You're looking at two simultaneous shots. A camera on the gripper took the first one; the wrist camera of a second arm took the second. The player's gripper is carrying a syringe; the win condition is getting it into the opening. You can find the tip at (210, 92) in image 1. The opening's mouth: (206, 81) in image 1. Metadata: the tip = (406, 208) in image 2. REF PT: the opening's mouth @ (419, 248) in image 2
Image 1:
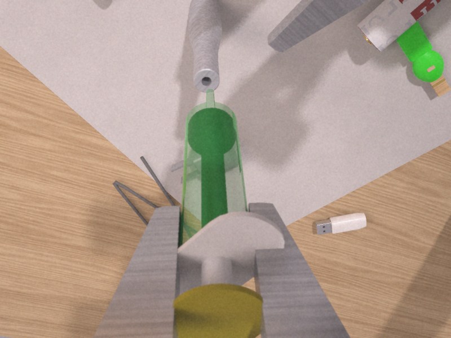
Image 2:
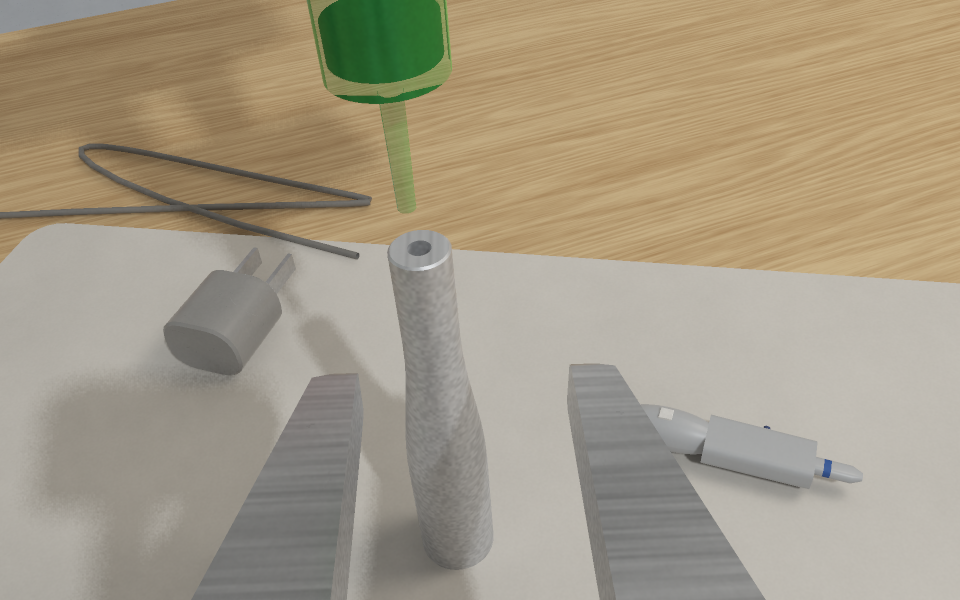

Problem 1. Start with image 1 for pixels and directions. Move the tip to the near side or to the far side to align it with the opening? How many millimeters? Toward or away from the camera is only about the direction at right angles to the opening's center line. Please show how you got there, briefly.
Image 1: tip at (210, 92), opening at (206, 81)
Image 2: tip at (406, 208), opening at (419, 248)
Let g be the gap along the axis, d the offset away from image 1's camera, and s the offset to the right in image 1
s ≈ 1.3 mm
In image 1 it looks 4.2 mm out along the axis: 0.46 g + 0.89 d - 0.01 s = 4.2
In image 2 it looks 6.7 mm out along the axis: 0.79 g + 0.5 d - 0.36 s = 6.7
Solving: g = 9.0 mm, d = 0.1 mm
So: 0.1 mm to the near side

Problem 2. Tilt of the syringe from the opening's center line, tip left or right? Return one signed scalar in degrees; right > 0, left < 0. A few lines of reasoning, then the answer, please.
Tip at (210, 92)
50 mm back along its center line: (213, 170)
If it were straight, that would be at (213, 170)
The difference has a component of 0.0 px right
At about 3.22 px/mm, that's 0.0 / 3.22 = 0.0 mm
Its rear end leans asin(0.0 / 50) = 0° that way
So: 0
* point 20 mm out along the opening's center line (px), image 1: (207, 105)
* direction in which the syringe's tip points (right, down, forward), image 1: [-0.04, -0.62, 0.78]
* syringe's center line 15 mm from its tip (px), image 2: (395, 126)
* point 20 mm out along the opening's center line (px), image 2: (405, 146)
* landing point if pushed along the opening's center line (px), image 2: (413, 251)
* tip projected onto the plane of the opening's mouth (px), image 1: (209, 81)
